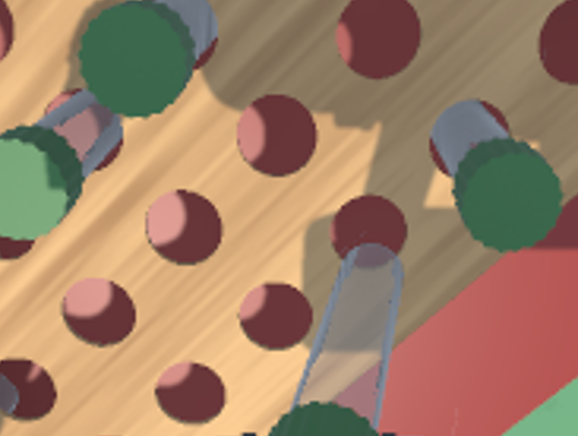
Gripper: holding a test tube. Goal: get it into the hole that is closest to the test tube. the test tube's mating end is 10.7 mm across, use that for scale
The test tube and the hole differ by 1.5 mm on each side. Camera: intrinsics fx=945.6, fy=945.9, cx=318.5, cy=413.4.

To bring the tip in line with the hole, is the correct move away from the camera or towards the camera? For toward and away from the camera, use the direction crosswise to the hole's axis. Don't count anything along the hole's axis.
Towards
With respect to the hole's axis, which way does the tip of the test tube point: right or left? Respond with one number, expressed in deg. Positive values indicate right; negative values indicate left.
8
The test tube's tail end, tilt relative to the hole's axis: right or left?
Left
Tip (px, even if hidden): [372, 272]
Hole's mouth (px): [368, 233]
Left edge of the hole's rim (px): [330, 239]
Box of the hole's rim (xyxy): [330, 195, 407, 269]
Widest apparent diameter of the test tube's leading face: 57 px
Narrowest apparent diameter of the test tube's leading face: 54 px
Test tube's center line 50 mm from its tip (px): [336, 410]
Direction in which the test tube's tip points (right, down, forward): [0.14, -0.47, 0.87]
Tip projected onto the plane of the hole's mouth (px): [369, 252]
